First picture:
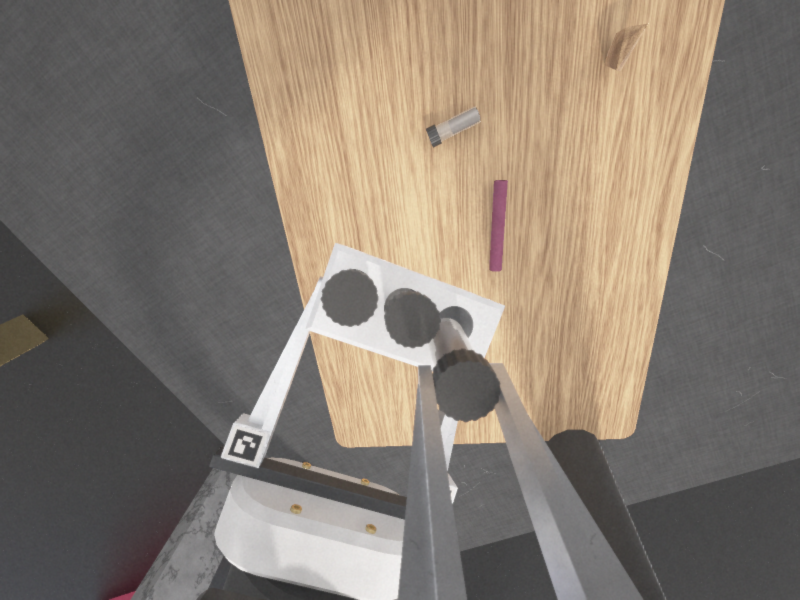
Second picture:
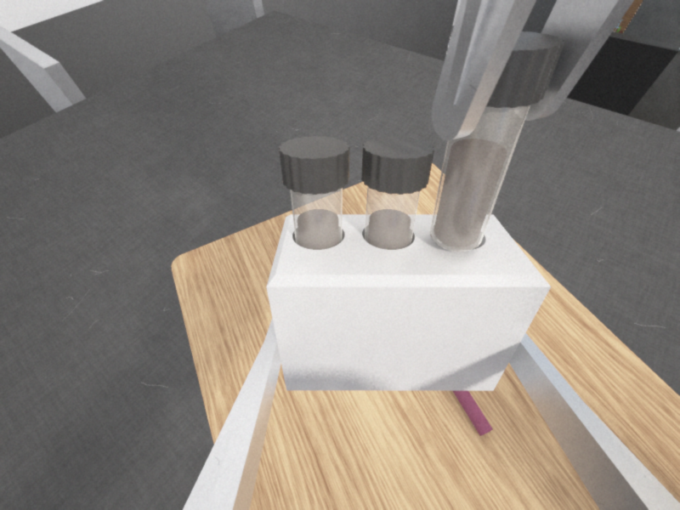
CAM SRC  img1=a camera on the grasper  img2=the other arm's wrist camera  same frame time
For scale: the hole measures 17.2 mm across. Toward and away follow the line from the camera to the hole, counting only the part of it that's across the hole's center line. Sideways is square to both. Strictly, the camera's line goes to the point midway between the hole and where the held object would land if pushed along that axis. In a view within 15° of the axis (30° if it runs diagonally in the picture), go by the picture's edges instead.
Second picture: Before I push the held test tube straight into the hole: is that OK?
Not yet. Swing the held test tube's rear end 7 degrees to the far side, pivoting on its tip. Move the held test tube 0.8 mm right and 5.5 mm to the far side. Then push it straight in.
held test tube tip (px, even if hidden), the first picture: (444, 334)
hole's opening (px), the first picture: (453, 325)
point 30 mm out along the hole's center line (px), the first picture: (474, 343)
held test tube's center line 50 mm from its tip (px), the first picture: (467, 390)
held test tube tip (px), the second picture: (454, 236)
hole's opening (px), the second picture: (457, 234)
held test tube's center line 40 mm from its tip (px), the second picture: (492, 98)
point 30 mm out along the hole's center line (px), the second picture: (483, 140)
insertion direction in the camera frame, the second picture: [0.00, 0.80, 0.60]
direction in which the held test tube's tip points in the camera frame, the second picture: [0.05, 0.72, 0.69]
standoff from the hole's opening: 2.2 mm
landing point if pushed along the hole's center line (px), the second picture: (453, 242)
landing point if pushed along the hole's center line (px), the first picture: (443, 333)

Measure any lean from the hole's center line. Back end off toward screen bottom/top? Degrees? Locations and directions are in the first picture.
Toward screen bottom, 6°

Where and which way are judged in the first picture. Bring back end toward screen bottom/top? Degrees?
Toward screen top, 6°
